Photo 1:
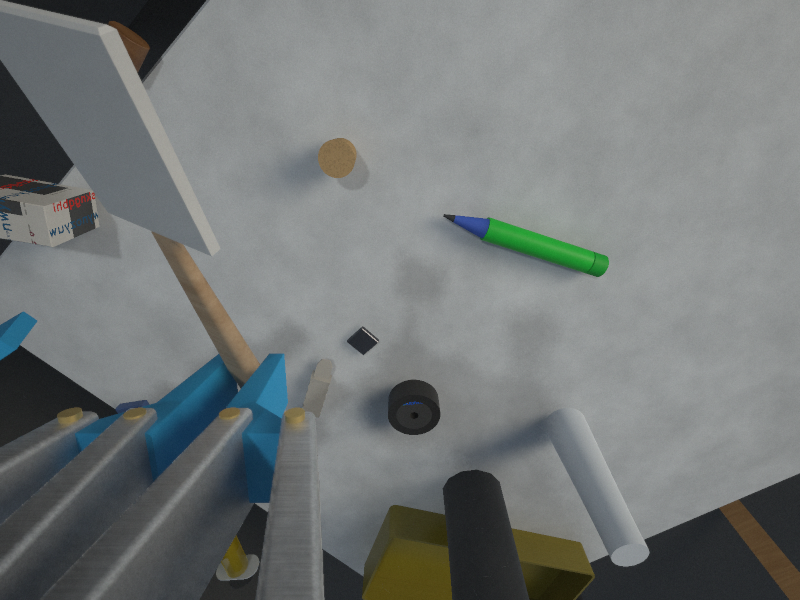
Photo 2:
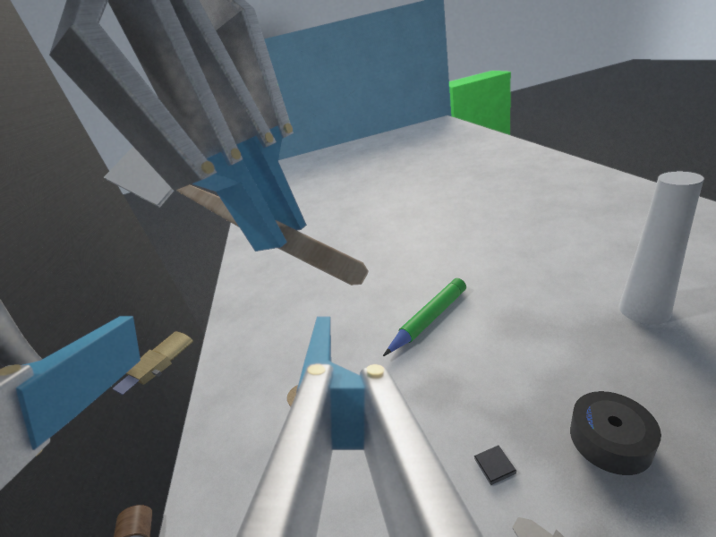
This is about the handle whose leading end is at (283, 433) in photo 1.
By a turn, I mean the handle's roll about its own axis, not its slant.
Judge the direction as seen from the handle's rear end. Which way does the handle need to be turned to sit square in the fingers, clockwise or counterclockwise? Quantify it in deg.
counterclockwise, 26.9°
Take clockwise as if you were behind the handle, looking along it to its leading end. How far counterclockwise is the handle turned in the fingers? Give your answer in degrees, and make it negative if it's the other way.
-26.9
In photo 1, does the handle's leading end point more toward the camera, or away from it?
away
